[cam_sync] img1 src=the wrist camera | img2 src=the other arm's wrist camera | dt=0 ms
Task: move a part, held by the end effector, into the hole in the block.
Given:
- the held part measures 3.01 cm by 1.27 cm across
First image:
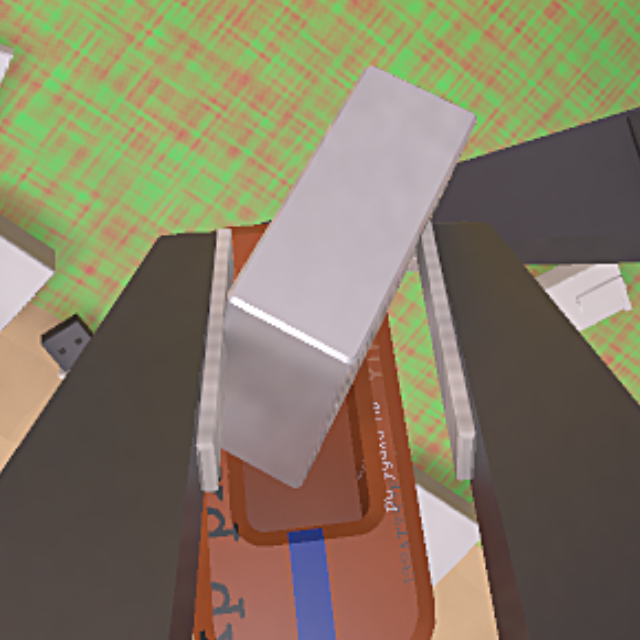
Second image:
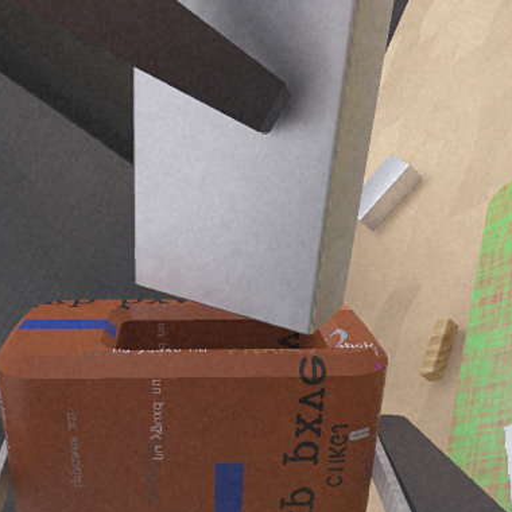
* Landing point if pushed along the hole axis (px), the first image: (306, 371)
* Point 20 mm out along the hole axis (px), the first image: (304, 337)
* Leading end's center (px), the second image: (236, 296)
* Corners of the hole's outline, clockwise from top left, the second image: (121, 309), (314, 308), (334, 343), (112, 344)
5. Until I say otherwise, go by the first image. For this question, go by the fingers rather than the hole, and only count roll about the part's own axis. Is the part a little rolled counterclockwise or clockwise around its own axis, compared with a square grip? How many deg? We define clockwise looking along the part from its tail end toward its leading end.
Clockwise, 28.6°
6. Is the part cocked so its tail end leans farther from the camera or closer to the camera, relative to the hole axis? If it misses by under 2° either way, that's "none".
Farther
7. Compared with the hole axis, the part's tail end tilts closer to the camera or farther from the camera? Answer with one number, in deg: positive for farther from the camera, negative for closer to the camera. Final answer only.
3.1
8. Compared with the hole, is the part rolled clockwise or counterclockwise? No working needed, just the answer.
Clockwise
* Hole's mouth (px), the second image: (220, 325)
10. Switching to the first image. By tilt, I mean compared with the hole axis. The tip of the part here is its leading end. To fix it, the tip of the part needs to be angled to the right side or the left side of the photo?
It needs to be angled to the right side.
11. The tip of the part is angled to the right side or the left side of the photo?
It is angled to the left side.
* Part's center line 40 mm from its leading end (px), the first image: (359, 207)
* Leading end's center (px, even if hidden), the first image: (308, 358)
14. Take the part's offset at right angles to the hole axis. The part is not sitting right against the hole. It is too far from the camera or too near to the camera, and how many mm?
Too far from the camera, by 2.5 mm.
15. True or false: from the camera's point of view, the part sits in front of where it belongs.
False
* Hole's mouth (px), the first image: (296, 389)
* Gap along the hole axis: 5.3 mm
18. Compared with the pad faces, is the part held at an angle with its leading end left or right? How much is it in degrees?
Left, 8.2°
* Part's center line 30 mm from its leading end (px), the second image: (252, 83)
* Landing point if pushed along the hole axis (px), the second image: (235, 328)
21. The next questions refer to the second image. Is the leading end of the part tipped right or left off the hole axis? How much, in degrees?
Left, 2.4°
